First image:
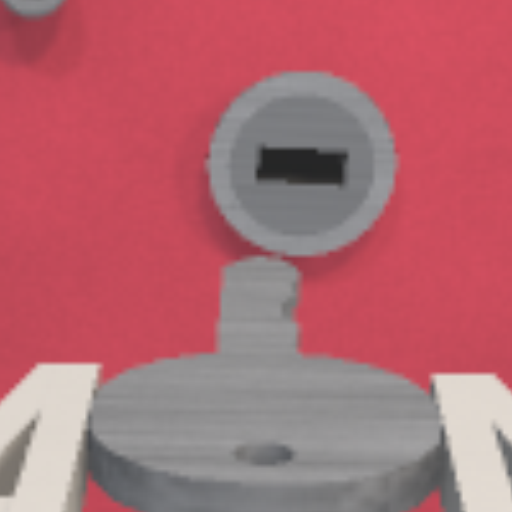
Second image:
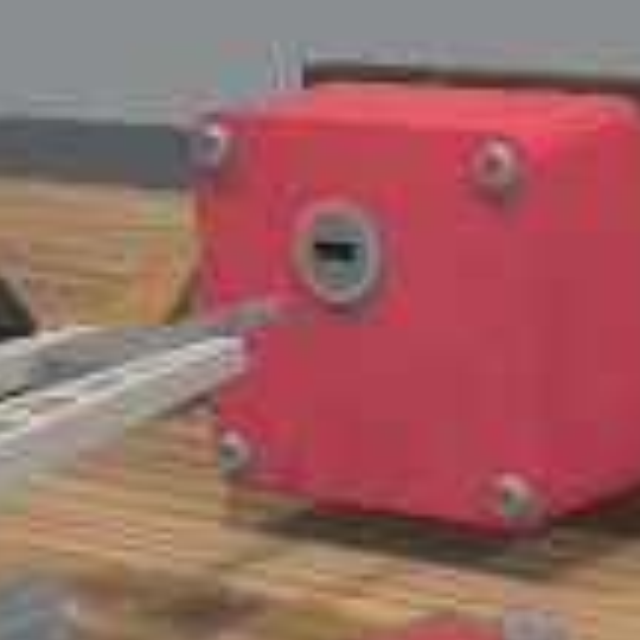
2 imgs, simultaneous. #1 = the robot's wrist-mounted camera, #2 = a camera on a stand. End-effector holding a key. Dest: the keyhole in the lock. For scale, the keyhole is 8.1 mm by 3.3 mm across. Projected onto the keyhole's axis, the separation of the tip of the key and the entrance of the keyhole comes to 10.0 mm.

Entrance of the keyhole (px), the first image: (301, 166)
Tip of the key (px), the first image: (265, 270)
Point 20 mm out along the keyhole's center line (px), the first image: (305, 227)
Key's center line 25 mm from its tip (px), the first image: (264, 369)
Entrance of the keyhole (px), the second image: (335, 251)
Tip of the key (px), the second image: (283, 304)
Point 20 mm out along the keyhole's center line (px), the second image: (255, 276)
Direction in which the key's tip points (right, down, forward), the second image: [0.75, -0.23, 0.61]
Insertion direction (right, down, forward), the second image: [0.75, -0.23, 0.61]
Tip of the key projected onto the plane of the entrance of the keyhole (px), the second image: (323, 291)
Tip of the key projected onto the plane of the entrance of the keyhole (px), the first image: (265, 238)

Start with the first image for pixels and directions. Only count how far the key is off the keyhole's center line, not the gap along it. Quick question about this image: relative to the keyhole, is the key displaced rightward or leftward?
It's displaced leftward.

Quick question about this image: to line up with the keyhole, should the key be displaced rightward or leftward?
It should be displaced rightward.

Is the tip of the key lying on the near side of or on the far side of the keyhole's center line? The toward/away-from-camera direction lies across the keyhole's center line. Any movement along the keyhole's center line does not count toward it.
Far side

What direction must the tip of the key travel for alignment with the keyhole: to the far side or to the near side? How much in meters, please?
0.0067 m to the near side

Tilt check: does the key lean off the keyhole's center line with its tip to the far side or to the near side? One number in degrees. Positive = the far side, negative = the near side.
0
